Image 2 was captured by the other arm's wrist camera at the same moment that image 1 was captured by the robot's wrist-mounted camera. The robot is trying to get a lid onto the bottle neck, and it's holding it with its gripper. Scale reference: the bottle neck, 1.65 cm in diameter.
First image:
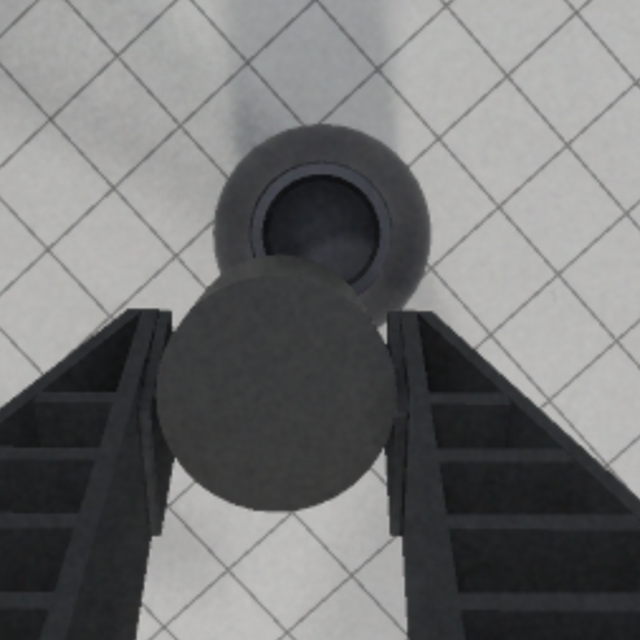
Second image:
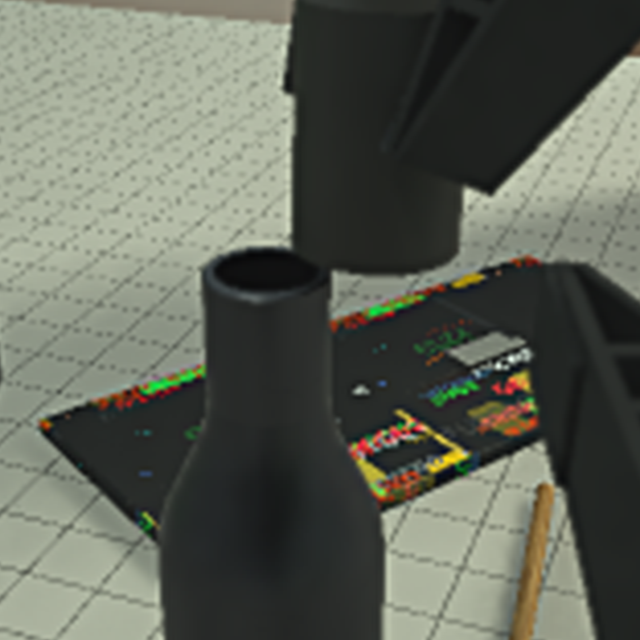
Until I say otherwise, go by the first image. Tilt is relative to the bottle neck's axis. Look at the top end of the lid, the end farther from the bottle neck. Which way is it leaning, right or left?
Right
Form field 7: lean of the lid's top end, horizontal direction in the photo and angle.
Right, 2°
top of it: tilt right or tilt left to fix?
left
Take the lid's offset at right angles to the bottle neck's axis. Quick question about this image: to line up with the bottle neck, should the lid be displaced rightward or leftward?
It should be displaced rightward.
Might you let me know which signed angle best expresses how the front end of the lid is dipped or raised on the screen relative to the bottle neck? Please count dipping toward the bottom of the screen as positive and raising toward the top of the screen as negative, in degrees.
-3°
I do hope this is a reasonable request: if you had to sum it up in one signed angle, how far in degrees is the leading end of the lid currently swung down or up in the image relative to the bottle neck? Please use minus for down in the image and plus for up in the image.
+3°
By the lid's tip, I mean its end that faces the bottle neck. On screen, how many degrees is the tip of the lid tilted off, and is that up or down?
3°, up
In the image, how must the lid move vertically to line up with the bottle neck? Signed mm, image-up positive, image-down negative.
+12.9 mm
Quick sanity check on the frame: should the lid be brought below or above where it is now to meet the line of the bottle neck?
Above
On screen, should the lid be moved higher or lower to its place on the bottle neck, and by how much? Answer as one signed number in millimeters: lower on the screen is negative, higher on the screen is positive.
+12.9 mm
